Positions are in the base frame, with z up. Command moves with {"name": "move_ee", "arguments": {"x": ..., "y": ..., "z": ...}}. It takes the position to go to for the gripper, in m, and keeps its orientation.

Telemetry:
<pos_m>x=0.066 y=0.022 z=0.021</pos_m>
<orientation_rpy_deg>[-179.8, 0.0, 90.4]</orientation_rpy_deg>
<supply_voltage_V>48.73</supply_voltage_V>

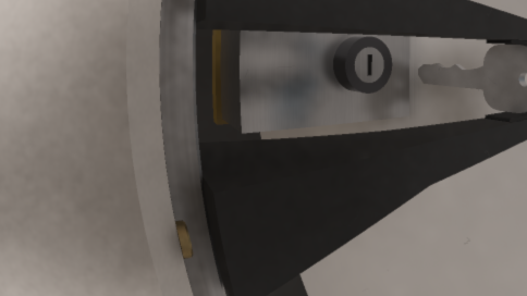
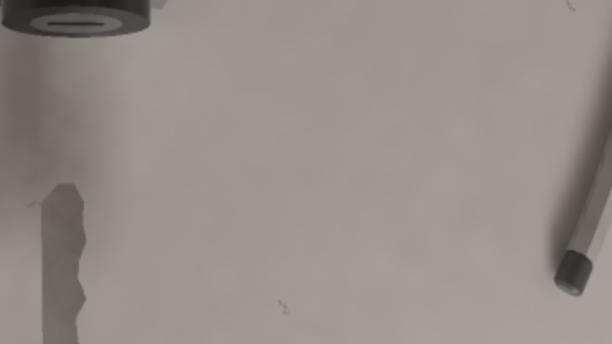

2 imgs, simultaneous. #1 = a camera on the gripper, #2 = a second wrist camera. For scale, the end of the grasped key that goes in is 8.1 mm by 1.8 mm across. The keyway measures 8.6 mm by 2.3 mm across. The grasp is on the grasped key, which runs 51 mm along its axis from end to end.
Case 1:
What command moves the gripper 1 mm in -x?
{"name": "move_ee", "arguments": {"x": 0.065, "y": 0.022, "z": 0.021}}
